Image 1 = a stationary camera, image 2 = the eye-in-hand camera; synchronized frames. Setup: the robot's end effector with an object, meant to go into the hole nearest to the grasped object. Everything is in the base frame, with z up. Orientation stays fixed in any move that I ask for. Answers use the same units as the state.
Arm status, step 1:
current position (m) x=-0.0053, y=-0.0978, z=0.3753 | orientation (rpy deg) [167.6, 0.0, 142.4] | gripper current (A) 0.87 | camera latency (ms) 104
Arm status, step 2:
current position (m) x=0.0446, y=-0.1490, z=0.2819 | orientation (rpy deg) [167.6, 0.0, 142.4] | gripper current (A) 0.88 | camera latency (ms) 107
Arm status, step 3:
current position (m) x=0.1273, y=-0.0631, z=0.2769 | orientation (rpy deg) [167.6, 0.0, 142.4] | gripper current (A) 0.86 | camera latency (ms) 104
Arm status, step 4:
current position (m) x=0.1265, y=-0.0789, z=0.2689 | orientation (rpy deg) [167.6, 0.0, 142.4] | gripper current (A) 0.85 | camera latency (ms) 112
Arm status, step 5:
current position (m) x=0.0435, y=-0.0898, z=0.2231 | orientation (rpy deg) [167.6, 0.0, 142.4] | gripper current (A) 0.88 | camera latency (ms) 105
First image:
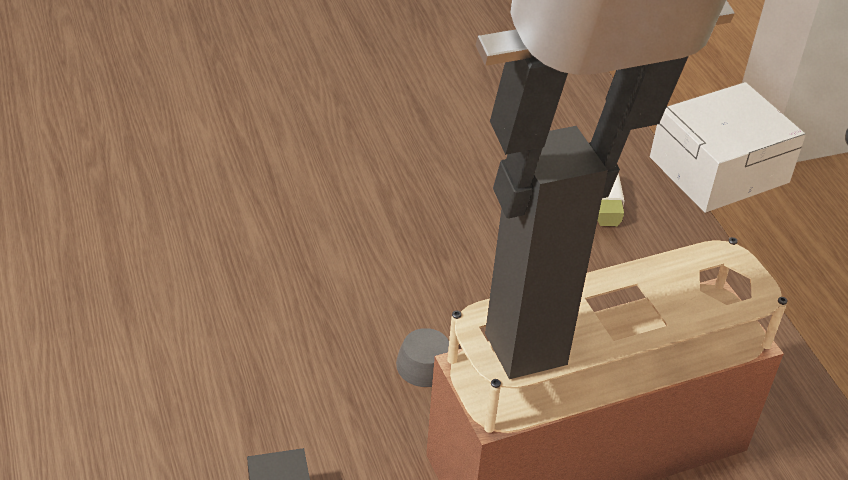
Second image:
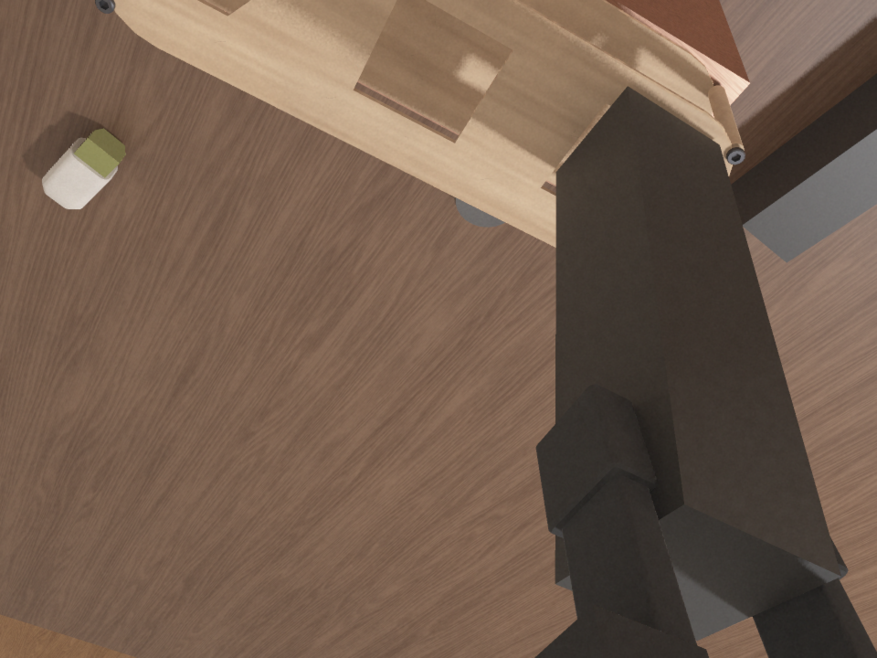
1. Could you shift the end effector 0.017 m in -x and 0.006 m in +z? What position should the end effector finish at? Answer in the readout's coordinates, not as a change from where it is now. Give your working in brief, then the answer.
Now at x=0.0435, y=-0.0898, z=0.2231
Move by x=-0.0170, y=0.0000, z=0.0060
x: 0.0435 - 0.0170 = 0.0265
y: -0.0898 + 0.0000 = -0.0898
z: 0.2231 + 0.0060 = 0.2291
Answer: x=0.0265, y=-0.0898, z=0.2291
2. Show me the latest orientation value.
[167.6, 0.0, 142.4]
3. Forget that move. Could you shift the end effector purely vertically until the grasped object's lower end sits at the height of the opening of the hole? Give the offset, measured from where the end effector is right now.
x=0.0000, y=0.0000, z=-0.0017
